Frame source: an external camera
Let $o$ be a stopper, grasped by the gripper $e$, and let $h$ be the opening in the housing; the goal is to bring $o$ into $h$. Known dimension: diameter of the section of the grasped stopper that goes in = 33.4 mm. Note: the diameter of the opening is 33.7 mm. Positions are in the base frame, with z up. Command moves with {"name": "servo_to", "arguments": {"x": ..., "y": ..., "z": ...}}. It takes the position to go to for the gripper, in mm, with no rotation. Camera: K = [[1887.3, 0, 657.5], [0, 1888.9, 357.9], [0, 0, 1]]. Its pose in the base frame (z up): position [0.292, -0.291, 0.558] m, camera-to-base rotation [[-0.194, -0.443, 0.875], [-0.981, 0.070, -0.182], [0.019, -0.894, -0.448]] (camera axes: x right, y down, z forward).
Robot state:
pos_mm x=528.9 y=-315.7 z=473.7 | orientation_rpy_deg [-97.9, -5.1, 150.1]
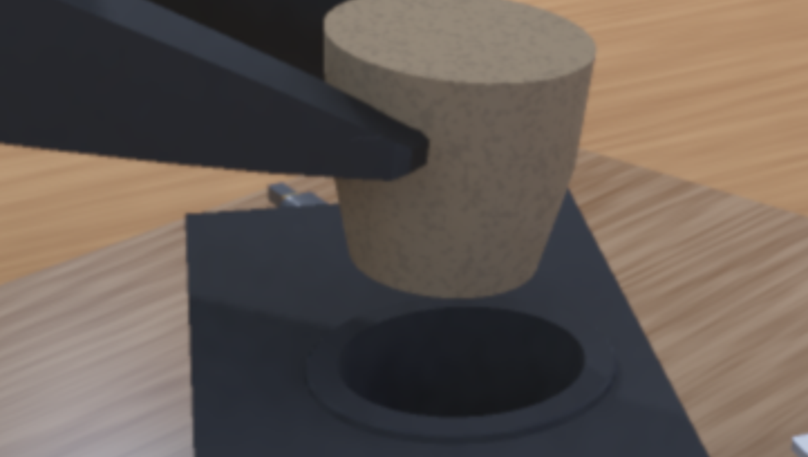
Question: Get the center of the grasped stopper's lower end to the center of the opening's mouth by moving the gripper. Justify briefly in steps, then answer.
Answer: Now at x=528.9 y=-315.7 z=473.7
Move by x=-10.0 y=-1.2 z=-11.1
x: 528.9 - 10.0 = 518.9
y: -315.7 - 1.2 = -316.9
z: 473.7 - 11.1 = 462.6
Answer: {"name": "servo_to", "arguments": {"x": 518.9, "y": -316.9, "z": 462.6}}
